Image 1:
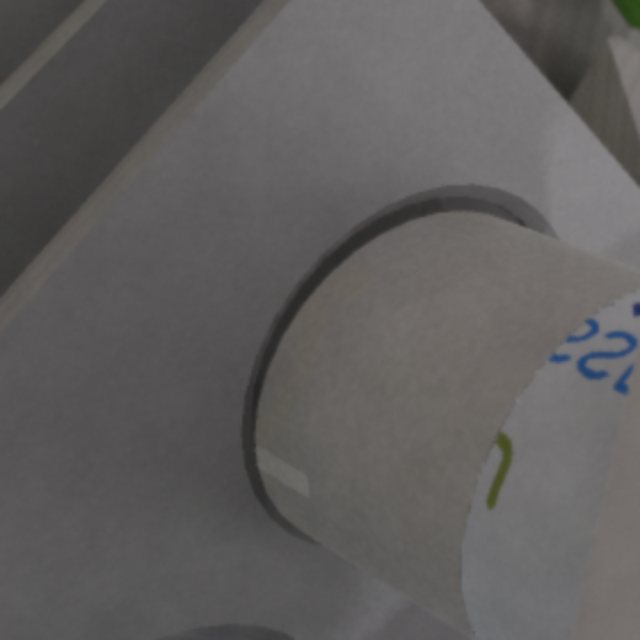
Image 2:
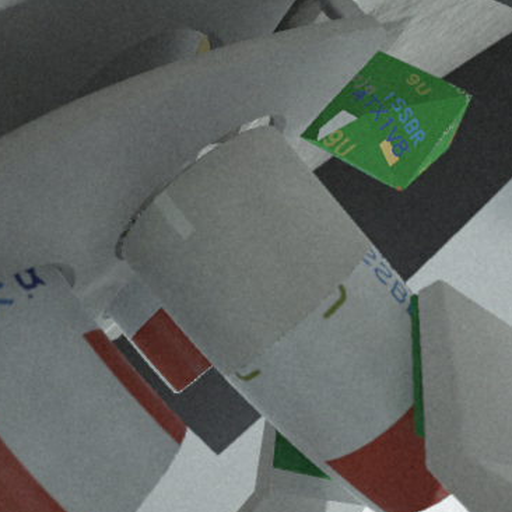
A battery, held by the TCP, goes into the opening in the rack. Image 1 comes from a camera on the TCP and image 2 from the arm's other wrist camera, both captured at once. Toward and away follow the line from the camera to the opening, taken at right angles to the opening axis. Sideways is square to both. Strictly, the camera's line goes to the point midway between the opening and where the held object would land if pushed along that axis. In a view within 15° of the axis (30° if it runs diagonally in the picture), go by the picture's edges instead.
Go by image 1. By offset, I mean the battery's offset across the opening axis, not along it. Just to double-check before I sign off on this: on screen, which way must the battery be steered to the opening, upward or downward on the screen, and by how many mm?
Upward, 1.1 mm
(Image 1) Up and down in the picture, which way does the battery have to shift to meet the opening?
Up
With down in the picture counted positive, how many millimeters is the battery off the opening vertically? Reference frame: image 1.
1.1 mm
